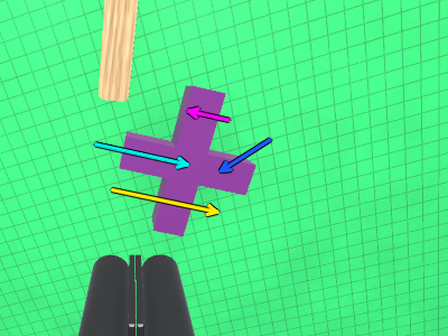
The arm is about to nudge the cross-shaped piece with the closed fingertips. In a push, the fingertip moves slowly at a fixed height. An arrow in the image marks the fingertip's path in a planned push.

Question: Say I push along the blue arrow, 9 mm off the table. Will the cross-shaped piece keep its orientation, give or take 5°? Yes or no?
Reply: No
